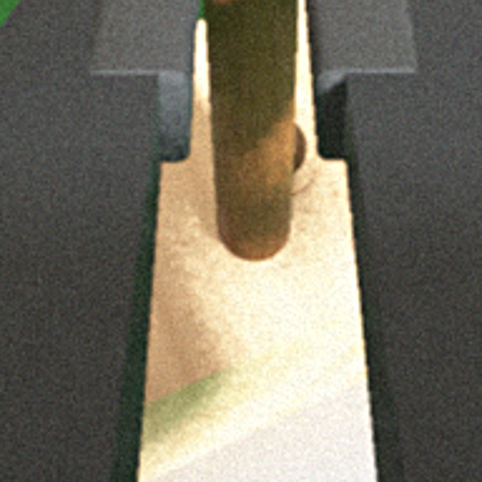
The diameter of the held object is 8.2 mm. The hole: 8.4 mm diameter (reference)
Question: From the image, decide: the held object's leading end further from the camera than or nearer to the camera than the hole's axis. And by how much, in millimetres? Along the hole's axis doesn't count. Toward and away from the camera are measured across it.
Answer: nearer, 10 mm
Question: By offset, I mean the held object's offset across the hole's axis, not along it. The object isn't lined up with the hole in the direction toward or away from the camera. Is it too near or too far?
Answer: Too near
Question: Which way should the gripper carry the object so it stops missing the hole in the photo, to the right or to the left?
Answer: It should carry it to the right.
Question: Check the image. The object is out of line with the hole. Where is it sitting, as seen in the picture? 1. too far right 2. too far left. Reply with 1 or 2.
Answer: 2
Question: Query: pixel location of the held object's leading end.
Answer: (254, 224)
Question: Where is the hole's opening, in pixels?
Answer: (271, 146)
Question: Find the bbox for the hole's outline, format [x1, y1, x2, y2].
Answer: [235, 112, 307, 181]
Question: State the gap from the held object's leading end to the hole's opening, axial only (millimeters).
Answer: 3 mm
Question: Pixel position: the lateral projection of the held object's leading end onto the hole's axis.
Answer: (271, 134)
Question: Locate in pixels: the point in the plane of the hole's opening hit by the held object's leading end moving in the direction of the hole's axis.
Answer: (254, 235)
